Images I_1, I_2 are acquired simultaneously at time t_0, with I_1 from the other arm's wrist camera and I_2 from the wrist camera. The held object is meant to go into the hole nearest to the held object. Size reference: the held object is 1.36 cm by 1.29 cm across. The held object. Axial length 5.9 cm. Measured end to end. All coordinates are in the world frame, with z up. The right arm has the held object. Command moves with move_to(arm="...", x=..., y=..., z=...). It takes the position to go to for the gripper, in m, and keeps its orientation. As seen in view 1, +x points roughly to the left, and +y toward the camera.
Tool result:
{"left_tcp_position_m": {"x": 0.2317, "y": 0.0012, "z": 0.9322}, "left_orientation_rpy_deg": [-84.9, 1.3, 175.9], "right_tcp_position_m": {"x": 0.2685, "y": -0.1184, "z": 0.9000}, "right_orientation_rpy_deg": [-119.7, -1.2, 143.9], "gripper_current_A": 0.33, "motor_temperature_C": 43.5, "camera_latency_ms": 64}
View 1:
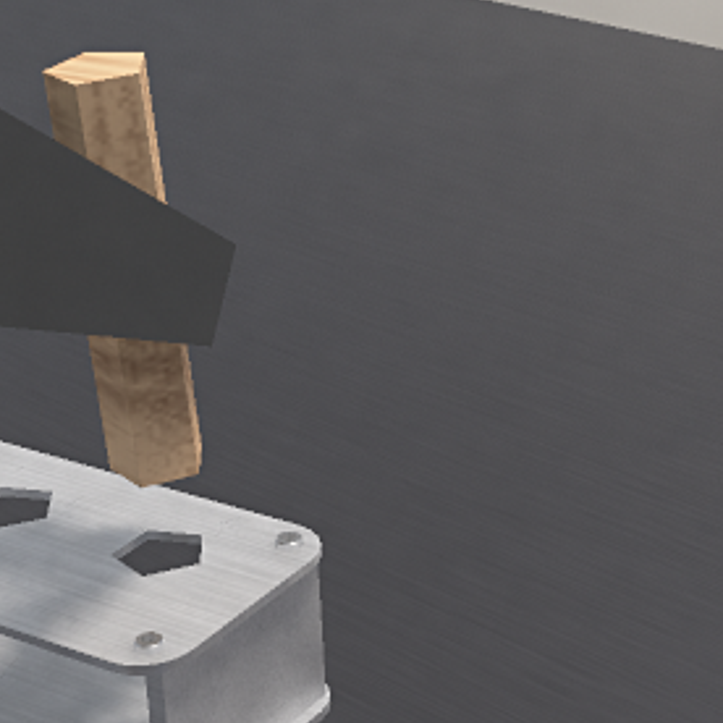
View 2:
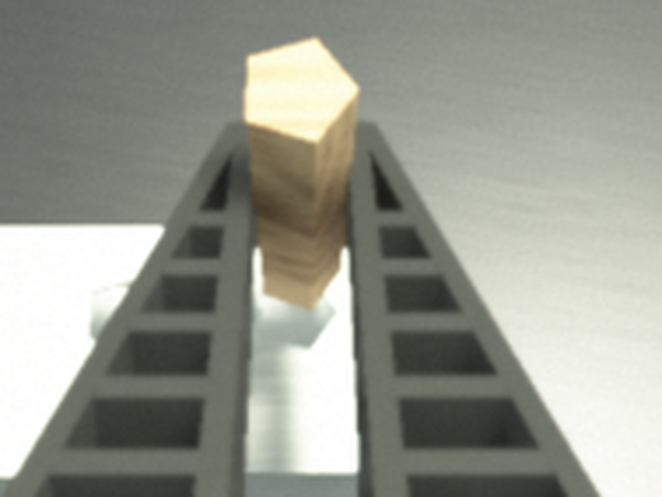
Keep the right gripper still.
move_to(arm="right", x=0.2685, y=-0.1184, z=0.9000)
